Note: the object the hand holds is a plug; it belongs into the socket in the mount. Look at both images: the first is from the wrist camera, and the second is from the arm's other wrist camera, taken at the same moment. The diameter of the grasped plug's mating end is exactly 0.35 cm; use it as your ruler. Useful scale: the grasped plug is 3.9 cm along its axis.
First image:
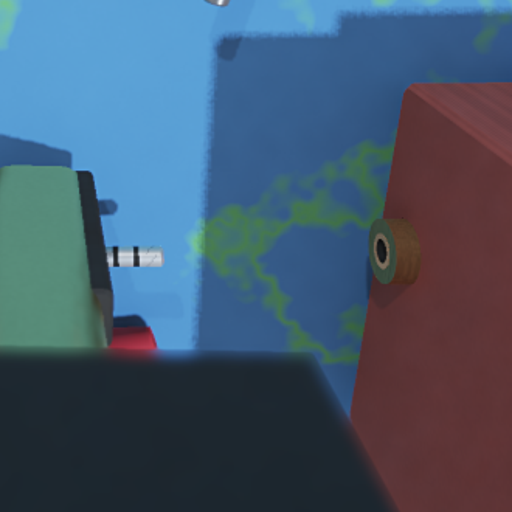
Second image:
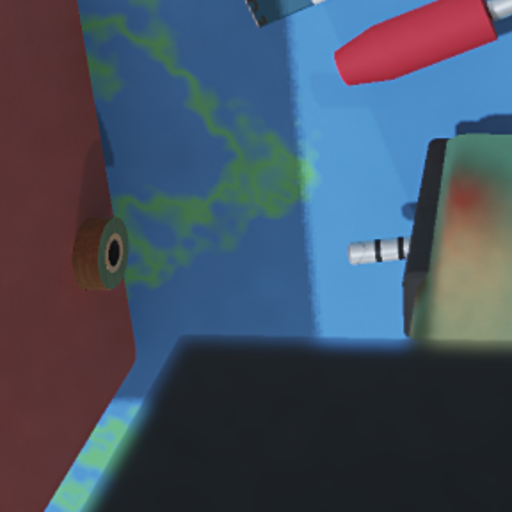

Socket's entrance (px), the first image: (381, 251)
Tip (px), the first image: (163, 256)
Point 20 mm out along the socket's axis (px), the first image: (263, 250)
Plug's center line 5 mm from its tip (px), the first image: (134, 256)
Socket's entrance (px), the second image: (114, 252)
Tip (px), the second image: (348, 253)
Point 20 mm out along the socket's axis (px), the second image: (239, 250)
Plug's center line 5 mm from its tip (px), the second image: (380, 250)
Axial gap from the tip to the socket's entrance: 37.5 mm
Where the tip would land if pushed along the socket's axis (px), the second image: (108, 259)
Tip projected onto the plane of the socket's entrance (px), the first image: (386, 258)
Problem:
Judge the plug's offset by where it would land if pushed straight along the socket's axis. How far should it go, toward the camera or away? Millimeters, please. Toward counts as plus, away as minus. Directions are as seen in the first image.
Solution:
-1.7 mm
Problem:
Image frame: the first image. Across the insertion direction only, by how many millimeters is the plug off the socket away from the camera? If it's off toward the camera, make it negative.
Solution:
-1.7 mm
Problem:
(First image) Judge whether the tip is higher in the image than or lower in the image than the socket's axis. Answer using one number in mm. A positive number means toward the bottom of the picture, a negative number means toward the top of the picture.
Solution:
1.2
